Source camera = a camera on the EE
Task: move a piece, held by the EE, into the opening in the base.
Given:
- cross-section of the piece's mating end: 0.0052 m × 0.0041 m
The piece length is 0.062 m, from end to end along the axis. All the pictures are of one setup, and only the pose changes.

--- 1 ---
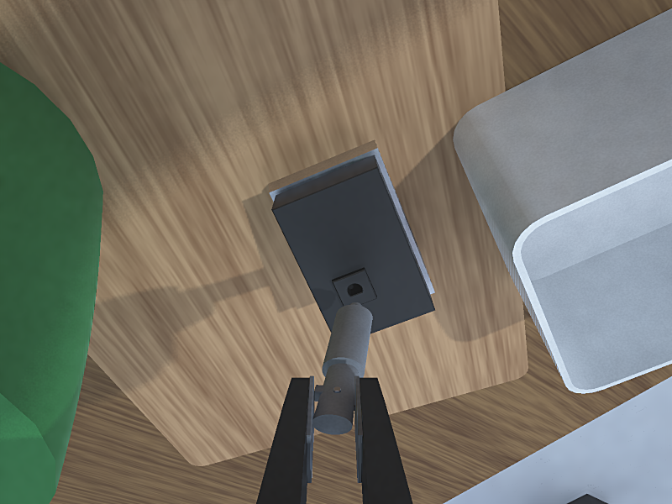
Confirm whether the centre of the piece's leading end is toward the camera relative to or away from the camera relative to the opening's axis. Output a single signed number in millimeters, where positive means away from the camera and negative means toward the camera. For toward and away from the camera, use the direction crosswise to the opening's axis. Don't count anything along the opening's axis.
0.1

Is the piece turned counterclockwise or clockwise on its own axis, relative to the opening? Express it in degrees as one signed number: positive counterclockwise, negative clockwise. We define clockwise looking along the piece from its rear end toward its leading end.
-23

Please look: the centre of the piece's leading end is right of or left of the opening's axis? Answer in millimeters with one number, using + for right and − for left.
0.0
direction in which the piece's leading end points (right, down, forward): [0.13, -0.39, 0.91]

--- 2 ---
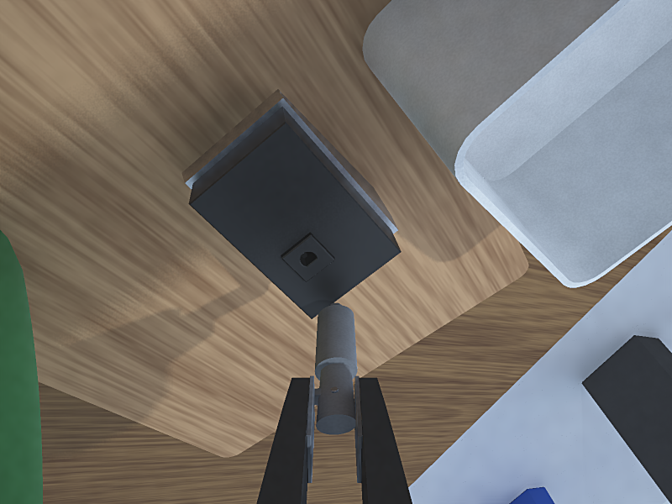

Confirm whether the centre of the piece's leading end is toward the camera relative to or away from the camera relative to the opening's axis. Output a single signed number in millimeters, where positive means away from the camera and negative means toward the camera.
20.5

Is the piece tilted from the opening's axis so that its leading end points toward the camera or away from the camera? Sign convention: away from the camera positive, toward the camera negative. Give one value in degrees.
7

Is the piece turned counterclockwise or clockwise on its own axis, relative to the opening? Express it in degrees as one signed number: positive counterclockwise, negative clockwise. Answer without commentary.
-32

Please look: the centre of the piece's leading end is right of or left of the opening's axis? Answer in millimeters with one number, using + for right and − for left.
5.7
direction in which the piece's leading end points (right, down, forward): [0.00, -0.39, 0.92]

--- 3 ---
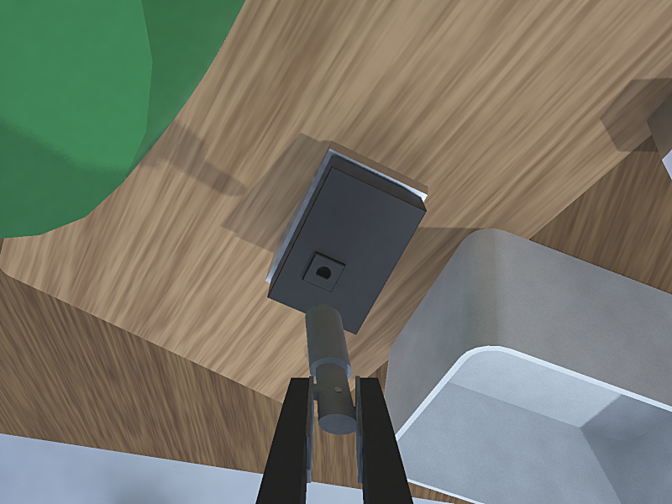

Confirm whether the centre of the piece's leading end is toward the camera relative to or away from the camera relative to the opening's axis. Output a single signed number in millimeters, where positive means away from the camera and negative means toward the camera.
0.1

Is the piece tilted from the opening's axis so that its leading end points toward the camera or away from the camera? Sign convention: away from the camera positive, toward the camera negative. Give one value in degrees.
1

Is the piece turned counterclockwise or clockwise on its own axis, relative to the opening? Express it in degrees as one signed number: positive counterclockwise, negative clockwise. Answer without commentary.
12

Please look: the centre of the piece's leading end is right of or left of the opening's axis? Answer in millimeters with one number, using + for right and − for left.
0.0
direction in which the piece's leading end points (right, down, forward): [-0.08, -0.38, 0.92]

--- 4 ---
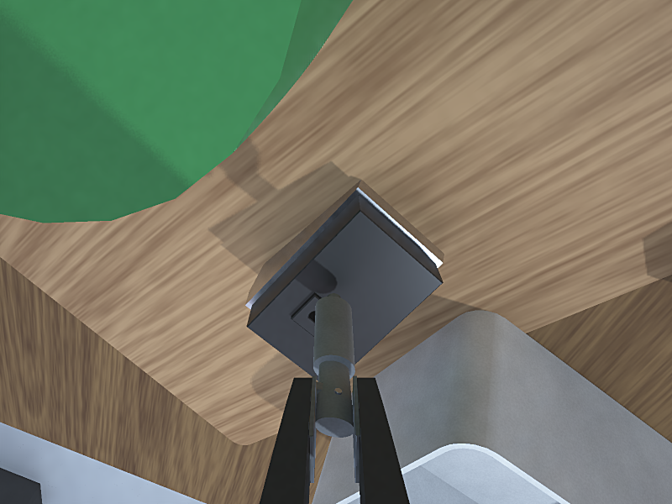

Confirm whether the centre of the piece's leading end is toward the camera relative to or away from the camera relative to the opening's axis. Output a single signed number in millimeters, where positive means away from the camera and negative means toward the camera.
-9.1

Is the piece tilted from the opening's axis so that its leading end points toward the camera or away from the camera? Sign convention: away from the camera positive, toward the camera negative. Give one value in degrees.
-5

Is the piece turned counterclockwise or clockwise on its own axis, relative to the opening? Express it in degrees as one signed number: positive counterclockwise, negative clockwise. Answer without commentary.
24

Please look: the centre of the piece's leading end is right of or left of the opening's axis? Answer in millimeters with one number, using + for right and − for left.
5.8
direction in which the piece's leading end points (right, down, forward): [-0.01, -0.45, 0.89]

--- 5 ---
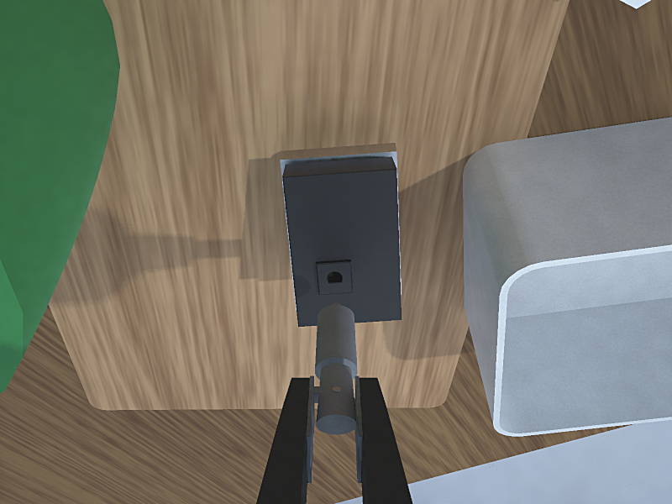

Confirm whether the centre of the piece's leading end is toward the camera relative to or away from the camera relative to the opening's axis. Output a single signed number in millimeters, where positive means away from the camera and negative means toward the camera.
3.5

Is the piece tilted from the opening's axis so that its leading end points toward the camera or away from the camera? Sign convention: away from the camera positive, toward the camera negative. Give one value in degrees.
0

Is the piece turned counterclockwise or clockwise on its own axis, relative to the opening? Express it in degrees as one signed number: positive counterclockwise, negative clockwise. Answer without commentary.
-4

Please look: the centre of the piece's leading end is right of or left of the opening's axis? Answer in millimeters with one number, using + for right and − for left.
0.1
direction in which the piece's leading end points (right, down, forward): [0.00, -0.39, 0.92]

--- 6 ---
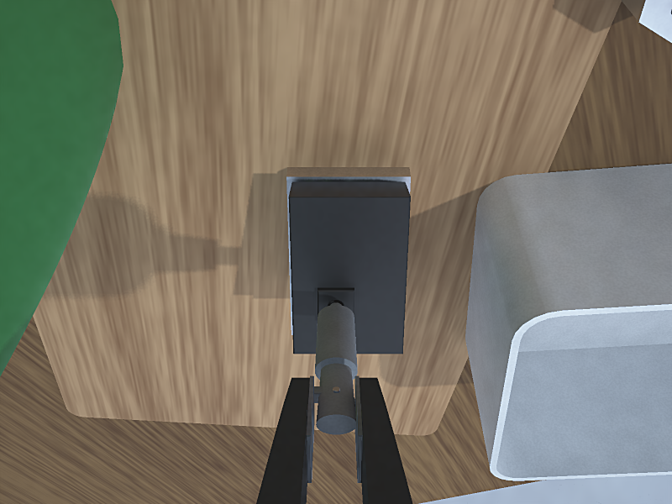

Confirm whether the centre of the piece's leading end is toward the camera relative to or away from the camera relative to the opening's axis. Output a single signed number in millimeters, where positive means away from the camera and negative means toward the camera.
0.0

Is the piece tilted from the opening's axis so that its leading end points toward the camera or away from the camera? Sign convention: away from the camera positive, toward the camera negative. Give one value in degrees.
0

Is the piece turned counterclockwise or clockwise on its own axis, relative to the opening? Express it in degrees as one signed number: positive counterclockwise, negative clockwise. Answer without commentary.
0

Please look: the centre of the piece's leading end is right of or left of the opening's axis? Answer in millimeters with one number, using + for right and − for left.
0.0
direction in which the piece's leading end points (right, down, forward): [0.00, -0.39, 0.92]

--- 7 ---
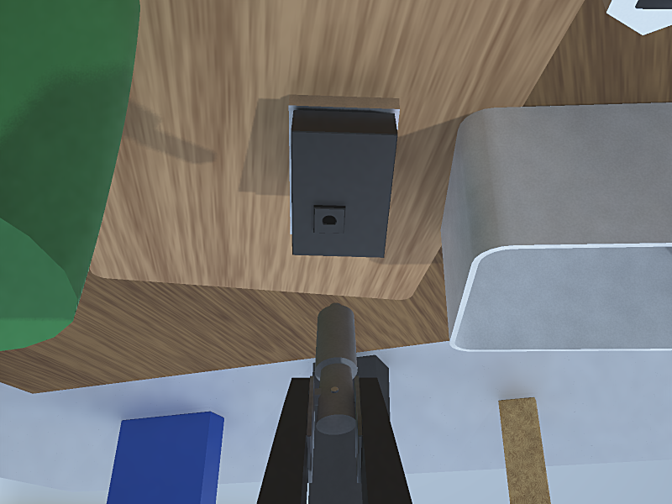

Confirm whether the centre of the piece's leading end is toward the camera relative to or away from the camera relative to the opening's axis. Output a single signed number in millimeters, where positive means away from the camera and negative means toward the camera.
0.0

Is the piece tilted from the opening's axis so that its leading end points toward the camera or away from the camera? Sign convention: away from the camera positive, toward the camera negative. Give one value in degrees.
17

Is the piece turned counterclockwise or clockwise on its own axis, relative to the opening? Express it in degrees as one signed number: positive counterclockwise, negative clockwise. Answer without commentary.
9

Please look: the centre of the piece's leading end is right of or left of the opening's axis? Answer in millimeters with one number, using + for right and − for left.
2.7
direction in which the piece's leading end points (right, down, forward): [0.00, -0.39, 0.92]

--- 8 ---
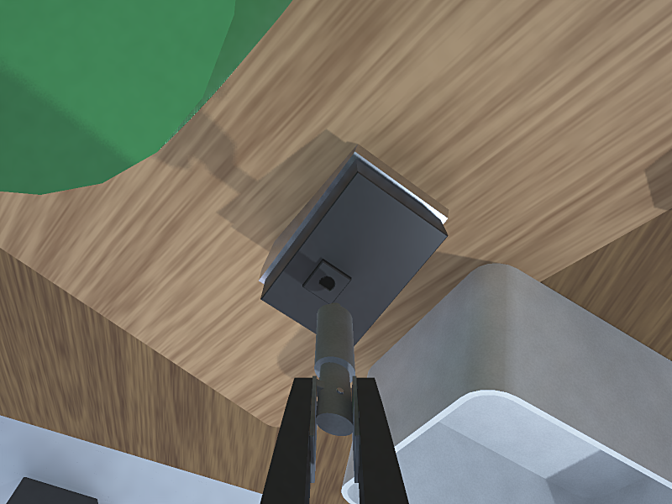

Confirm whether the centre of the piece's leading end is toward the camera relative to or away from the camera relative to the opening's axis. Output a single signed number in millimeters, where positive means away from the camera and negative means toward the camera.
4.2

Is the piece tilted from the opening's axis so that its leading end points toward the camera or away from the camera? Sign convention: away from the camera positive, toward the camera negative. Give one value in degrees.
0

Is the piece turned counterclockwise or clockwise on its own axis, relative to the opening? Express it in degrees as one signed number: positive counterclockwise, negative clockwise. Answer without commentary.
11

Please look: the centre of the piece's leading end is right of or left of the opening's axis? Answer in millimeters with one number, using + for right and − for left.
2.8
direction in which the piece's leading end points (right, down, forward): [0.00, -0.39, 0.92]
